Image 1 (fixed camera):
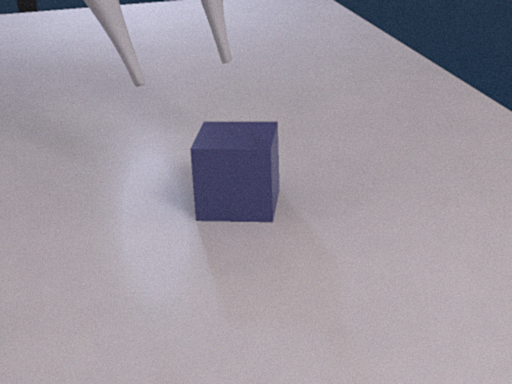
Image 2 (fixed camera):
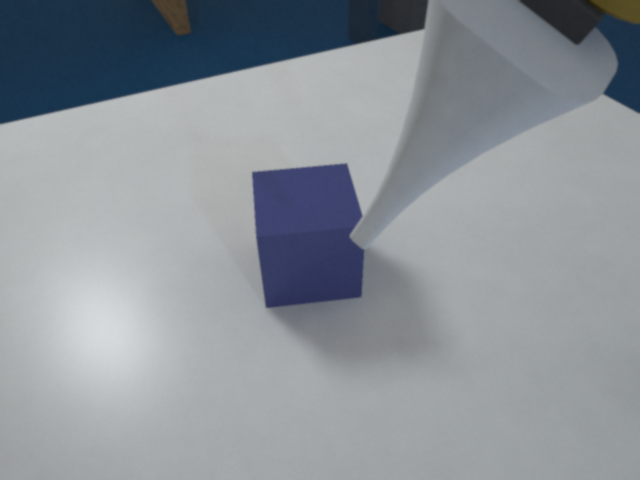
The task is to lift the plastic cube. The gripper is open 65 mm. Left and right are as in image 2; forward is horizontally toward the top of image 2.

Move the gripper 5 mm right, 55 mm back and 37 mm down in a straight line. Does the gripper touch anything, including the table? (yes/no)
no
